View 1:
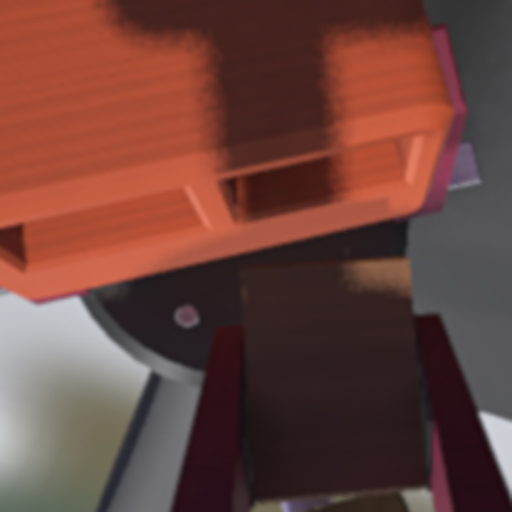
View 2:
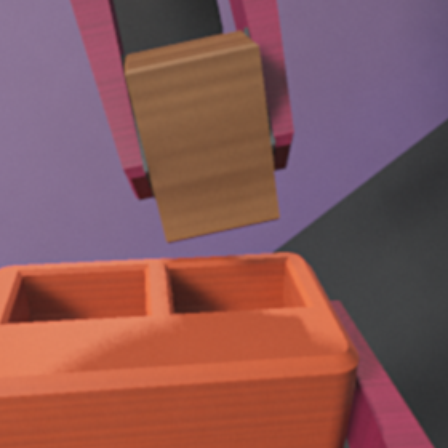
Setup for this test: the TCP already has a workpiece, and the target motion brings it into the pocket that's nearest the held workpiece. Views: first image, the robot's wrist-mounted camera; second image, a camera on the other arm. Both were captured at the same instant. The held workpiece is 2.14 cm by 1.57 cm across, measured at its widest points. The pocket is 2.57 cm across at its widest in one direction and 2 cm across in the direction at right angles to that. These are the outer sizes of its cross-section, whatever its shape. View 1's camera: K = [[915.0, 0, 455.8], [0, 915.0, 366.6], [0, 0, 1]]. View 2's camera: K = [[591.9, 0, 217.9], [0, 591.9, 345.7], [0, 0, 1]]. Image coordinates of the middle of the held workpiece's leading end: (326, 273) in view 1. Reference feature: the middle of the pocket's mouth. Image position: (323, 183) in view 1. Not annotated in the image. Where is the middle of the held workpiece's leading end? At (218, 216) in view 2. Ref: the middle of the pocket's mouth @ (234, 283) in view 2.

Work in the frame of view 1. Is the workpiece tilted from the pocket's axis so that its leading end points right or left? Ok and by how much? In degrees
Right, 10°
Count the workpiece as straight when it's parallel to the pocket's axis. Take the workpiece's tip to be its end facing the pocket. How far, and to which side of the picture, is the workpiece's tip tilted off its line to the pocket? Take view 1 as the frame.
10° to the right
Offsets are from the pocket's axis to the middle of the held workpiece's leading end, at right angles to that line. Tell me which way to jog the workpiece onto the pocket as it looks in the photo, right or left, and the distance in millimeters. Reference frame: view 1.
Right, 2.8 millimeters
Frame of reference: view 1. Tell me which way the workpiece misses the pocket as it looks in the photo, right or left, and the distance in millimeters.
Left, 2.8 millimeters
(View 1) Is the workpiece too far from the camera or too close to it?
Too close to the camera, by 3.3 mm.
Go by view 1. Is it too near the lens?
Yes
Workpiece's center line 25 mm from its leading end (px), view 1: (339, 457)
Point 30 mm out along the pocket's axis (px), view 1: (377, 388)
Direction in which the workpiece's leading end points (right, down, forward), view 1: [-0.08, -0.99, 0.09]
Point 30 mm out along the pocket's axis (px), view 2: (237, 131)
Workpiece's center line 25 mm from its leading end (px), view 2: (193, 80)
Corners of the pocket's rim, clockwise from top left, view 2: (168, 264), (285, 258), (308, 304), (174, 312)
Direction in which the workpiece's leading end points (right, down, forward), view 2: [0.17, 0.80, 0.58]
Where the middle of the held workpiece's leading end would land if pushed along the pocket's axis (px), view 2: (218, 276)
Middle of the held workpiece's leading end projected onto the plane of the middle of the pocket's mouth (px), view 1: (302, 180)
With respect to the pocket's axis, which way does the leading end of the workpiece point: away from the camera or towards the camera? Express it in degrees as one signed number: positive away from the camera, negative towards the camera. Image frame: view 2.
2
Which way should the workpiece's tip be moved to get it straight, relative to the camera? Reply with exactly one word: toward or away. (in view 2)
toward
